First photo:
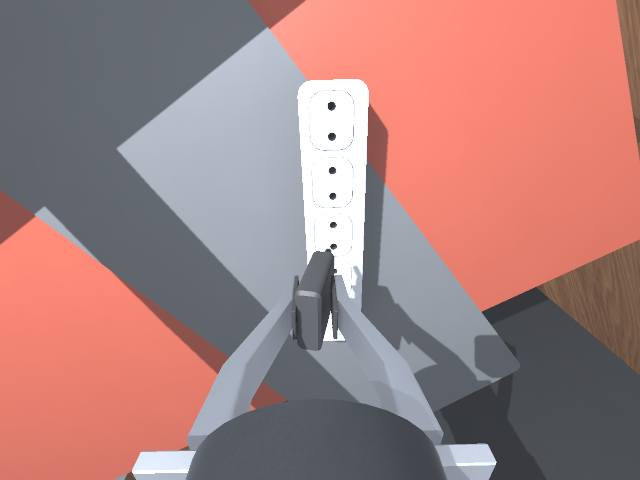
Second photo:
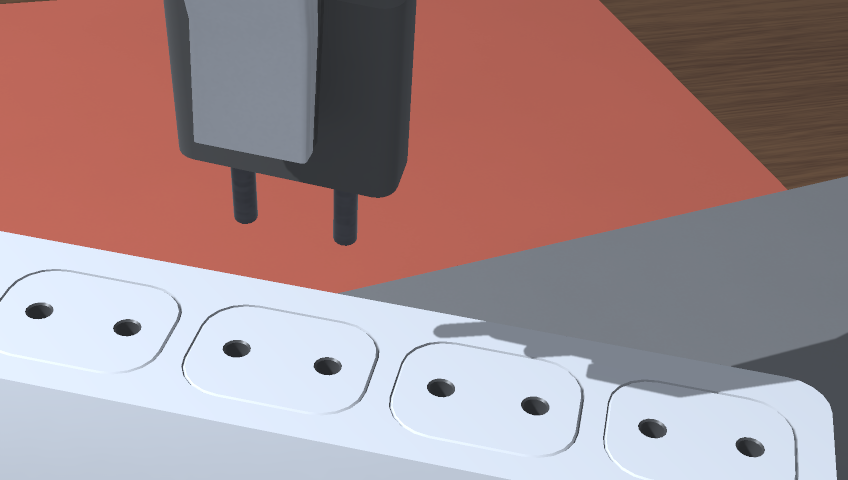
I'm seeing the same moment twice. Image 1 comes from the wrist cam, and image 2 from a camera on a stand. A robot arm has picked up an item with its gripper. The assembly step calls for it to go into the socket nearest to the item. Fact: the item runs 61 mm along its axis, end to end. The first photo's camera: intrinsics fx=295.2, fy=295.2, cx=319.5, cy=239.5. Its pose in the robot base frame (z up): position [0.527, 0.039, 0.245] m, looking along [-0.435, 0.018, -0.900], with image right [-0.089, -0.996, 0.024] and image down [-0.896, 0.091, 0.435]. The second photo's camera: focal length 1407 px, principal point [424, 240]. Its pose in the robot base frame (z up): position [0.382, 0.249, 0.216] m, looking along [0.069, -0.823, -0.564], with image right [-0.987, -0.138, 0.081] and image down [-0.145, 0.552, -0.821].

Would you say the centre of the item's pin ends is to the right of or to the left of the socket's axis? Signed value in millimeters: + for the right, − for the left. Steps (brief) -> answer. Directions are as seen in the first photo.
Leading end at [328, 262], socket at [333, 236]
Gap along the axis ≈ 36.0 mm
Pushed straight in, it lands at [326, 240]
Its miss has a component of 7.6 px to the left
Scale that way ≈ 1.26 px/mm
Offset = 7.6 / 1.26 = 6.0 mm
Final answer: -6.0
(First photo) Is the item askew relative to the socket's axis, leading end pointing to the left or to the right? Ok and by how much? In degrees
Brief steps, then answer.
Leading end at [328, 262]
50 mm back along its center line: [312, 310]
If it were straight, that would be at [333, 309]
The difference has a component of 20.5 px to the left
At about 1.86 px/mm, that's 20.5 / 1.86 = 11.0 mm
Its back end leans asin(11.0 / 50) = 13° that way, so its leading end points to the right
Final answer: Right, 13°
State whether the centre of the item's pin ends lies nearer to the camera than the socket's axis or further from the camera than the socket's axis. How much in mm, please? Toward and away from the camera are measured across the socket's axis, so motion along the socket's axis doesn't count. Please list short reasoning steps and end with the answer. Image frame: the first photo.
The first photo: leading end at [328, 262], socket at [333, 236]
The second photo: leading end at [295, 228], socket at [282, 357]
Let g be the gap along the axis, d the offset away from the first photo's camera, and s the offset to the right in the first photo
s ≈ -6.1 mm
In the first photo it looks 17.7 mm out along the axis: 0.43 g + 0.9 d + 0.03 s = 17.7
In the second photo it looks 23.7 mm out along the axis: 0.77 g - 0.1 d + 0.63 s = 23.7
Solving: g = 36.1 mm, d = 2.6 mm
Final answer: Further, 2.6 mm
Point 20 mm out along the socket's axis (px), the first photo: [335, 247]
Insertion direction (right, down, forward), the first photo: [-0.02, -0.43, 0.90]
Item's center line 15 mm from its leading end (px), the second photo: [293, 169]
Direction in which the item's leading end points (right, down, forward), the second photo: [-0.05, 0.68, 0.73]
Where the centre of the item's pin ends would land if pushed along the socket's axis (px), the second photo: [290, 378]
